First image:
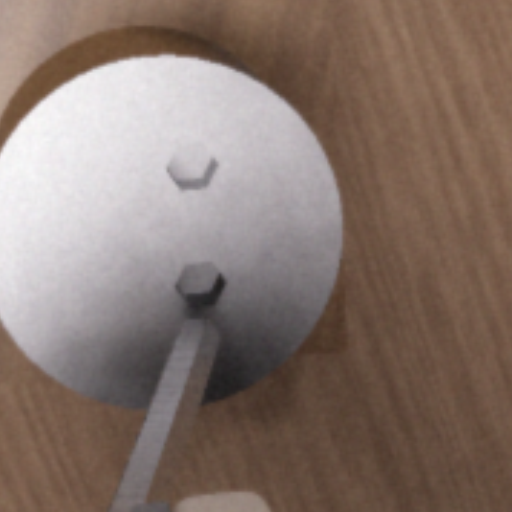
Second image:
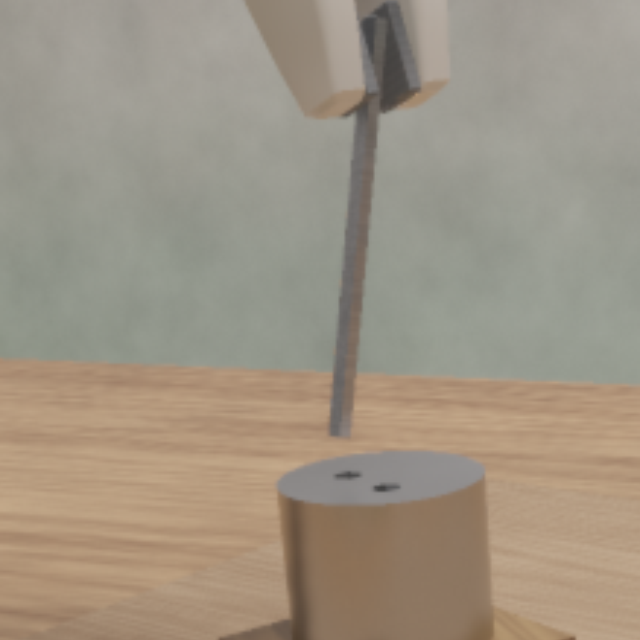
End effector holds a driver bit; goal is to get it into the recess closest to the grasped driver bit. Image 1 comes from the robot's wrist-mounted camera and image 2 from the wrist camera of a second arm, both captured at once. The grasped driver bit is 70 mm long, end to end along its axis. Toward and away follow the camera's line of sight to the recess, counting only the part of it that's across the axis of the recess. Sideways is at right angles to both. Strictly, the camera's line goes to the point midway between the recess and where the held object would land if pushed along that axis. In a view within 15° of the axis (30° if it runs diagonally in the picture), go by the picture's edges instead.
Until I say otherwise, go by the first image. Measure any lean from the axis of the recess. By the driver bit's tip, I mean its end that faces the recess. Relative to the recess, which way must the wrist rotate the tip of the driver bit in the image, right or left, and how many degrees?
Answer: Left, 11 degrees
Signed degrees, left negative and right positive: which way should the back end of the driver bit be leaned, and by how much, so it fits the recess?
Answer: +11°
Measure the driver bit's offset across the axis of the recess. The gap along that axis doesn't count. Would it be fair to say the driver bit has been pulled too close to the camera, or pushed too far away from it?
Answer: pushed
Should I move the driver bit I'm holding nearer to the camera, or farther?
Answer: I should move it nearer.
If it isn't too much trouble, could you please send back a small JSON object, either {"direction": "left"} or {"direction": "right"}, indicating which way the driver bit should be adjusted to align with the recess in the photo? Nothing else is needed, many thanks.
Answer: {"direction": "right"}
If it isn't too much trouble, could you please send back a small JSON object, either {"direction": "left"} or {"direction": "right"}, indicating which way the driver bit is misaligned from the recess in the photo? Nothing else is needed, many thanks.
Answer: {"direction": "left"}
